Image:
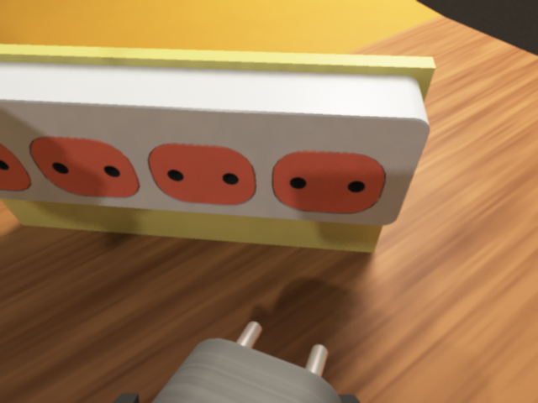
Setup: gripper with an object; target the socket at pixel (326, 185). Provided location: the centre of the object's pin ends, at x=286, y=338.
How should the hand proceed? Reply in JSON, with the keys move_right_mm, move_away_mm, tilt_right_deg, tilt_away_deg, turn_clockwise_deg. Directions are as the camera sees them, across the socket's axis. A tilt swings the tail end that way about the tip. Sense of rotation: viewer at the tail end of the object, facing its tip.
{"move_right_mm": 9.5, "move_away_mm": -13.0, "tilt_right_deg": 12, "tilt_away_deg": 31, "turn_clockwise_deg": -3}
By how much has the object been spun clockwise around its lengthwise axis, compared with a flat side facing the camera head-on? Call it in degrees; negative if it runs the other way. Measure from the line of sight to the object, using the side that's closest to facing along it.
-11
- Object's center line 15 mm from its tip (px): x=268, y=377
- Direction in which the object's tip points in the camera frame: [0.33, -0.30, 0.89]
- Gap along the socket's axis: 47 mm
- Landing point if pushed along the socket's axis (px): x=297, y=208
